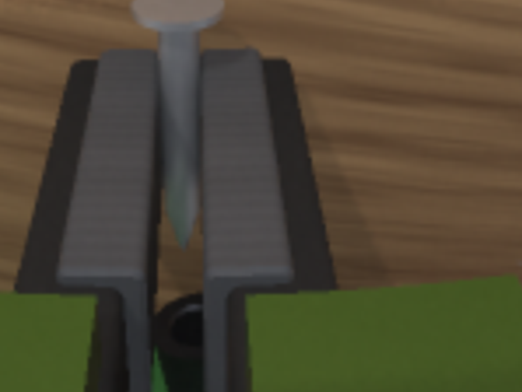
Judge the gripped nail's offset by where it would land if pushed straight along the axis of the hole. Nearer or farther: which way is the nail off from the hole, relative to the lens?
Farther
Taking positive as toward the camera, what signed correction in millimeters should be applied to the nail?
+3 mm
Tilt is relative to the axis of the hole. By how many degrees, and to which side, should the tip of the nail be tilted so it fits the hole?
8° to the right
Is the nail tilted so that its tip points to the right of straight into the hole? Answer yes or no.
no
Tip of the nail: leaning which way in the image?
Left
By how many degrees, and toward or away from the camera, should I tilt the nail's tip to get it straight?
4 degrees, away from the camera.
